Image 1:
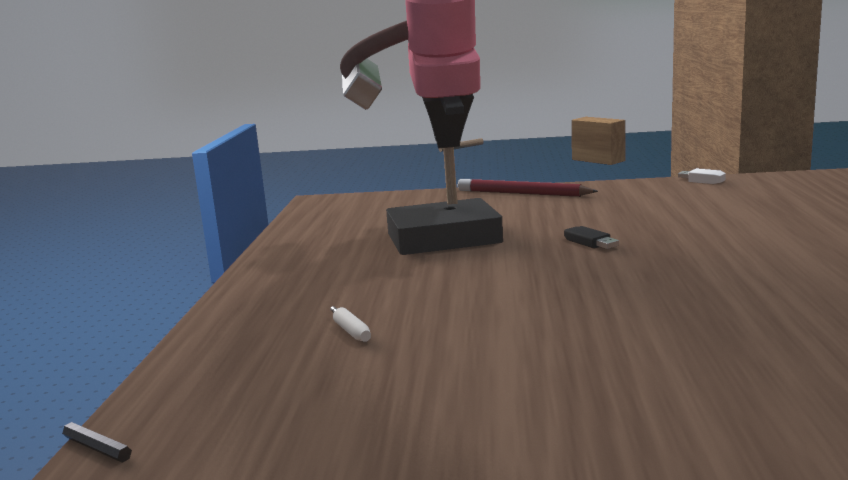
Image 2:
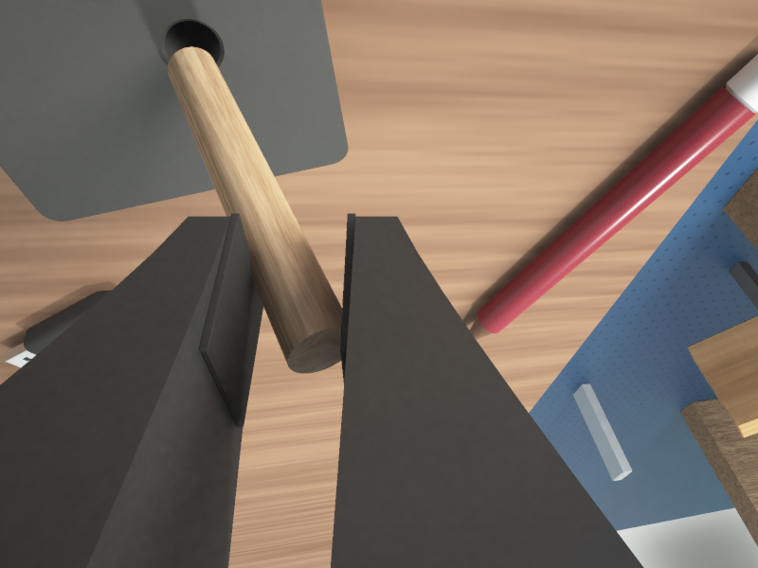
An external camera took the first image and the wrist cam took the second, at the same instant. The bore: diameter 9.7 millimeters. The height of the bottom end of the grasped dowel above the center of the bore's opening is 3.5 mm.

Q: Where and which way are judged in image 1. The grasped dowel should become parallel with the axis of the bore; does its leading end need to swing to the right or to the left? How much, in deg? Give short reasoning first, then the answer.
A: Leading end at [452, 204]
30 mm back along its center line: [449, 167]
If it were straight, that would be at [450, 168]
The difference has a component of 0.4 px to the left
At about 1.21 px/mm, that's 0.4 / 1.21 = 0.3 mm
Its rear end leans asin(0.3 / 30) = 1° that way, so its leading end points to the right
=> left, 1°
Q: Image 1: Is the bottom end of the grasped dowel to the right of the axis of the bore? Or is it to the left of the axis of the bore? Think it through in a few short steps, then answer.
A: Leading end at [452, 204], bore at [450, 208]
Gap along the axis ≈ 3.5 mm
Pushed straight in, it lands at [452, 208]
Its miss has a component of 2.5 px to the right
Scale that way ≈ 1.2 px/mm
Offset = 2.5 / 1.2 = 2.1 mm
=> right
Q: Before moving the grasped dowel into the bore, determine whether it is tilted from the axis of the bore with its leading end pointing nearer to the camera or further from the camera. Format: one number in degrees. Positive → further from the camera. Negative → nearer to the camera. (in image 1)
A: -13
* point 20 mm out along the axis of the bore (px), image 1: [448, 184]
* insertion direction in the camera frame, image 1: [0.07, 0.96, 0.29]
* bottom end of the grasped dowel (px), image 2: [192, 70]
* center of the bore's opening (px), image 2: [193, 48]
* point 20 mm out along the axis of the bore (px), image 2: [192, 113]
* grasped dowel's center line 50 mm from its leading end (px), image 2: [283, 265]
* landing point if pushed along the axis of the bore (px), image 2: [192, 59]
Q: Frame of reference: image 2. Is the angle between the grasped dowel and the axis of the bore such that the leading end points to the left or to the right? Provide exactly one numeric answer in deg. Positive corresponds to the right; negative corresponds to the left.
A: -13
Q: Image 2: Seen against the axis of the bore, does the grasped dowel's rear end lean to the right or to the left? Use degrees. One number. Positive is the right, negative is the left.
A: 13
